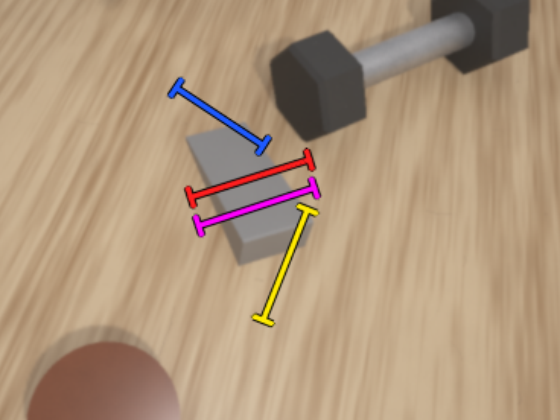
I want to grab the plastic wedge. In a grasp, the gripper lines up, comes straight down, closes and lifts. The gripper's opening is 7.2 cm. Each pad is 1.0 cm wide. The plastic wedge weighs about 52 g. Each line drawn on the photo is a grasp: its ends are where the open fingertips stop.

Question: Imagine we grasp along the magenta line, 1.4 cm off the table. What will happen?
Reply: It's held firmly, and lifts cleanly.
